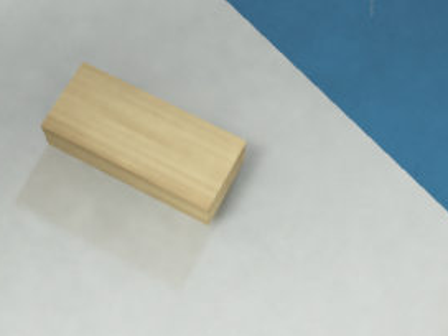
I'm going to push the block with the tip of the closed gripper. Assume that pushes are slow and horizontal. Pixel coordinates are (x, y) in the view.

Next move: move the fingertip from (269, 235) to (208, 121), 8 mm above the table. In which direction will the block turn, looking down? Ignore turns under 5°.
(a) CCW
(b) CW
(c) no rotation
a
